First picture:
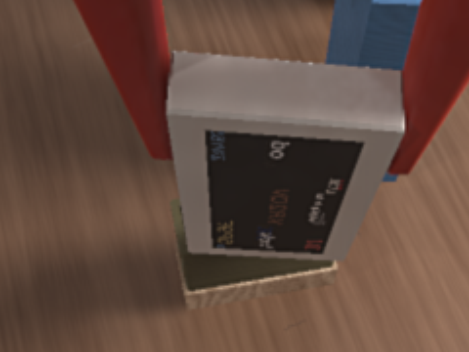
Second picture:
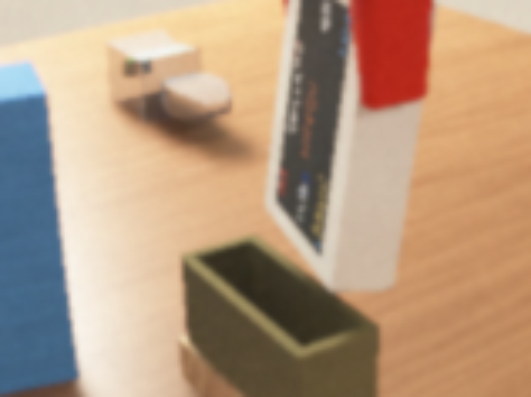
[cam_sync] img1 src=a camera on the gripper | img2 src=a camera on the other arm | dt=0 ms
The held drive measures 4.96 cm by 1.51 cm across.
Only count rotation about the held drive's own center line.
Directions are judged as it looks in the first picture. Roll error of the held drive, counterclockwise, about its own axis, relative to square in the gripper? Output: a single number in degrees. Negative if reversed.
2
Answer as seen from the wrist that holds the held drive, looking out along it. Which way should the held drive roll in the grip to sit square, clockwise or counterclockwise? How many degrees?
clockwise, 2 deg
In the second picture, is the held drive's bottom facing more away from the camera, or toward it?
away
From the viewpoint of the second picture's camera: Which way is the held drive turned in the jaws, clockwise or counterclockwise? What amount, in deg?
counterclockwise, 2 deg
